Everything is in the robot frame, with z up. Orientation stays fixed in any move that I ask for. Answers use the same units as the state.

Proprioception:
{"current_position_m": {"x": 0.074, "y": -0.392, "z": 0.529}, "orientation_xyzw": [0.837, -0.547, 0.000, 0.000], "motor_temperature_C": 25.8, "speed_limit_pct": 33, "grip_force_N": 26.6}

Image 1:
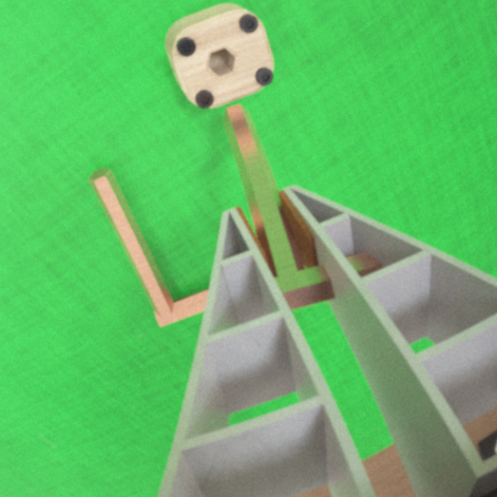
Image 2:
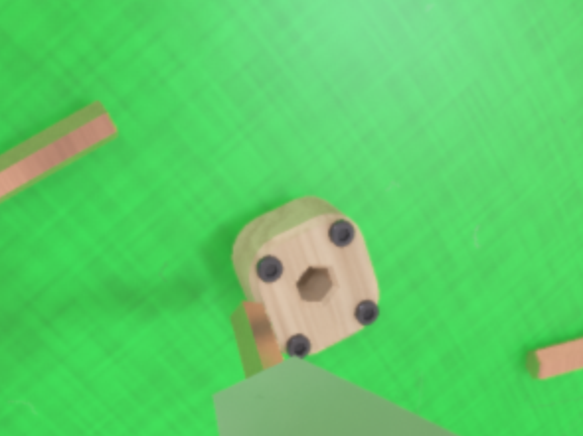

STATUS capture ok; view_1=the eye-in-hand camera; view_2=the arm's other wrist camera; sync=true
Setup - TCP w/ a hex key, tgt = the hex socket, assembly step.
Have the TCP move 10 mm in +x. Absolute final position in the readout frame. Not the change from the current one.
{"x": 0.084, "y": -0.392, "z": 0.529}
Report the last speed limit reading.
33%
